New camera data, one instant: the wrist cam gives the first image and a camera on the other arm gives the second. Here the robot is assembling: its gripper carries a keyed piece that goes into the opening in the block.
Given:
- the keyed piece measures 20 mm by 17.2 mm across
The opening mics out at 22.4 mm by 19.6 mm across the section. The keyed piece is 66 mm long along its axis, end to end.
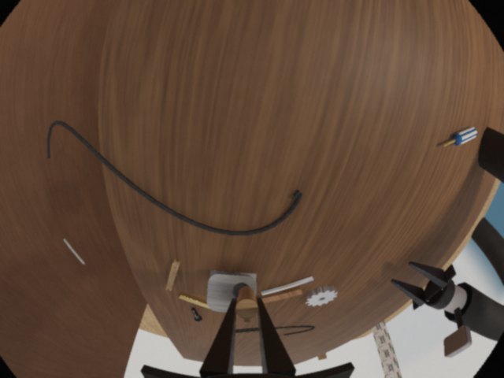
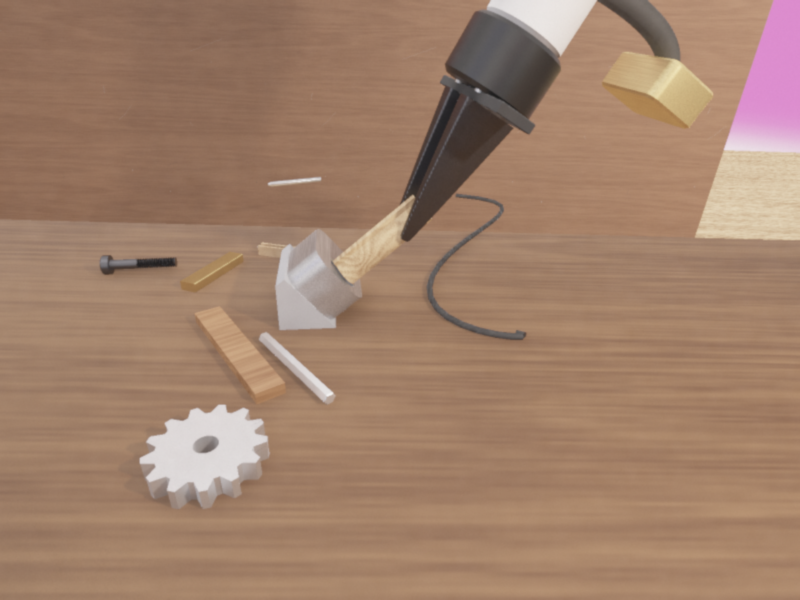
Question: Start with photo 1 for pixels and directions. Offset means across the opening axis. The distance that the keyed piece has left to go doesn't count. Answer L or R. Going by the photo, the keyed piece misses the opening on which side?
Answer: R
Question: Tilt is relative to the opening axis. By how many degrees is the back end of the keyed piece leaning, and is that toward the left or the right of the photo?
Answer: 3°, toward the left.
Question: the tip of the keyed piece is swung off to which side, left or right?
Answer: right
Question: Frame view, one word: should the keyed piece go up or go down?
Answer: up
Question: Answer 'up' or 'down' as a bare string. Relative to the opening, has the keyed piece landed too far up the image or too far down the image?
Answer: down
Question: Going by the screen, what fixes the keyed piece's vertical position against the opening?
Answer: Bring it higher
